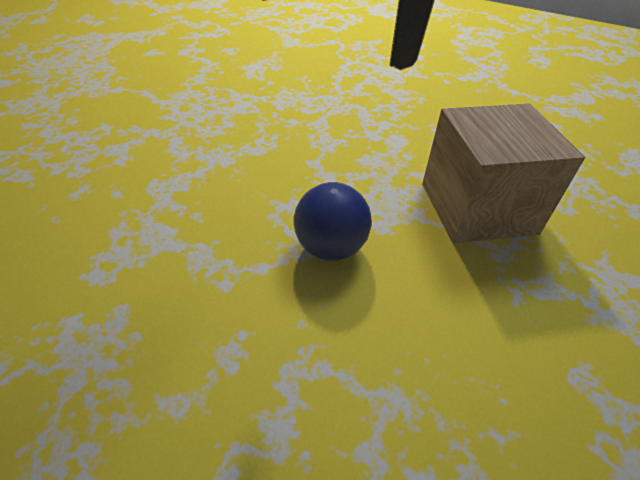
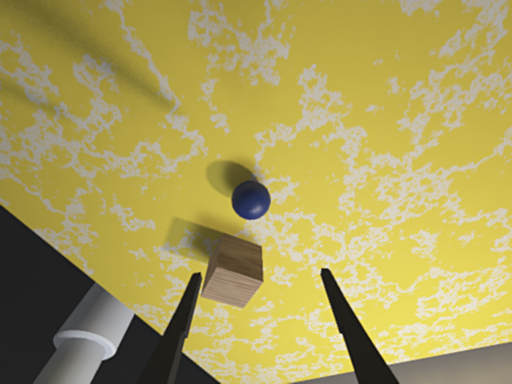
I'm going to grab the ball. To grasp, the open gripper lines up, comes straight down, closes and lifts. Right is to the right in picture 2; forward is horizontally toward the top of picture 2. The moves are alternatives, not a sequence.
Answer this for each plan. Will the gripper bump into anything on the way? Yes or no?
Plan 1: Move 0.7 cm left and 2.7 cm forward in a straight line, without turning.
No
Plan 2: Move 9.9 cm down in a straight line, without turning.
No
